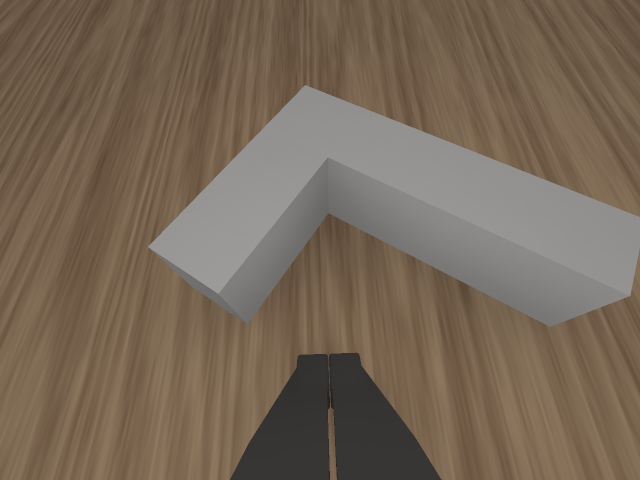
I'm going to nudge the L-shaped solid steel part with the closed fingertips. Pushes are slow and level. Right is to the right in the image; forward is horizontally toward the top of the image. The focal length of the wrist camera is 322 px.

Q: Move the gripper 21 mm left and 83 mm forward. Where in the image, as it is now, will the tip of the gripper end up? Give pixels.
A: (277, 157)

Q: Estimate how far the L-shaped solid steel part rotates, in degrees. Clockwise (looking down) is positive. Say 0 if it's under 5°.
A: 43

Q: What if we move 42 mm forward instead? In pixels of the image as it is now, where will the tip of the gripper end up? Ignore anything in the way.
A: (326, 241)
